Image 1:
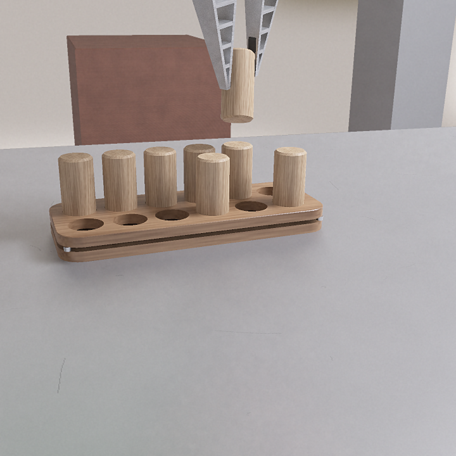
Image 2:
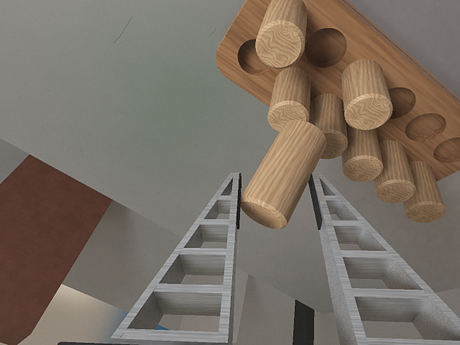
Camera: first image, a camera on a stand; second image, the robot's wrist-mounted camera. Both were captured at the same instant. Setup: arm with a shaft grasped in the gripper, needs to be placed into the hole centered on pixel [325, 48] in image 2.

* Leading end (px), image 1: x=237, y=120
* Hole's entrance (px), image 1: x=251, y=206
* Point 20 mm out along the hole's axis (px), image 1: x=251, y=179
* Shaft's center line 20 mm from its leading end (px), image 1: x=237, y=92
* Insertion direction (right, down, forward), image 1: [-0.01, 0.94, 0.35]
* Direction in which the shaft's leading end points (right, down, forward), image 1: [-0.03, 1.00, -0.03]
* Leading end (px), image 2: x=304, y=135
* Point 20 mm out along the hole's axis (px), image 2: x=325, y=64
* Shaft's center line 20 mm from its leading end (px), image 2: x=288, y=164
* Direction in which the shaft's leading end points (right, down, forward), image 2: [0.49, -0.76, 0.42]
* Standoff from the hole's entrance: 59 mm
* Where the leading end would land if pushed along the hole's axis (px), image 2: x=308, y=77
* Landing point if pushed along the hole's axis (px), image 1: x=235, y=199

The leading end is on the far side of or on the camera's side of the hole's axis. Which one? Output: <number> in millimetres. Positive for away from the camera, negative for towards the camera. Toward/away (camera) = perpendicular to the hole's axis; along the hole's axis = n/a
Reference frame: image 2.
17

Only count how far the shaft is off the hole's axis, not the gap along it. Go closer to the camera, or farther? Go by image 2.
Closer.

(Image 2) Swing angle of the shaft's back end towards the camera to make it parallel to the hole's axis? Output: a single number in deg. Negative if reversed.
10

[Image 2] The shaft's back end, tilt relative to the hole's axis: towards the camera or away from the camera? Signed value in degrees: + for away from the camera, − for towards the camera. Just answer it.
10

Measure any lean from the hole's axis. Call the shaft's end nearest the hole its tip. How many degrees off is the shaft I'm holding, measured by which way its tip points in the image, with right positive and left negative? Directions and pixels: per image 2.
20°

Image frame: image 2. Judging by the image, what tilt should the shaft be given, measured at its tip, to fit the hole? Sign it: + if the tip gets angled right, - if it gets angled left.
-20°

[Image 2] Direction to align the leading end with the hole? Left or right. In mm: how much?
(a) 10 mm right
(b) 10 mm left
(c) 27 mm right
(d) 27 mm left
a

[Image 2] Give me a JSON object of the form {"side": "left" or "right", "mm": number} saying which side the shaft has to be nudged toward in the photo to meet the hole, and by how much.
{"side": "right", "mm": 10}
